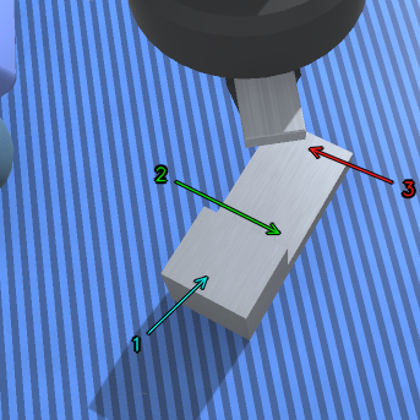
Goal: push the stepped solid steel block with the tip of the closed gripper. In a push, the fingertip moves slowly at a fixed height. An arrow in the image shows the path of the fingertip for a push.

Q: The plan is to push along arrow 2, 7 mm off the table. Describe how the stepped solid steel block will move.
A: It slides, and turns clockwise by about 30° (seen from above).

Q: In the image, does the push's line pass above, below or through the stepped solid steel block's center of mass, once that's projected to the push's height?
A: Above it

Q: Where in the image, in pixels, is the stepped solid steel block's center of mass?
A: (251, 240)

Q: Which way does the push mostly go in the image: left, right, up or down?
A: right

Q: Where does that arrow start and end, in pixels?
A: From (176, 181) to (278, 233)
